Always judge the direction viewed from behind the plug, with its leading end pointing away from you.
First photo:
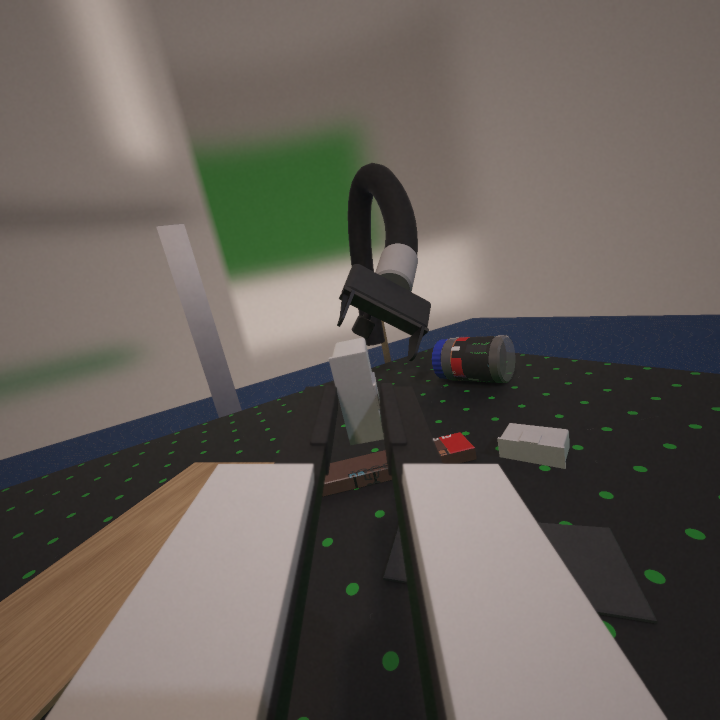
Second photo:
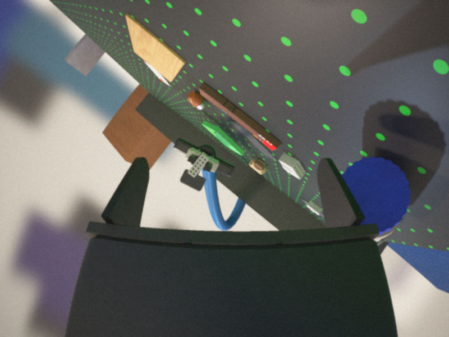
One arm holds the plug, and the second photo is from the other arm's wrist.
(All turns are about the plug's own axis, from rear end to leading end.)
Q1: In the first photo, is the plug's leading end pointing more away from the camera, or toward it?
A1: away
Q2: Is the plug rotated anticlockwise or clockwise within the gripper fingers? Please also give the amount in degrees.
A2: anticlockwise, 12°
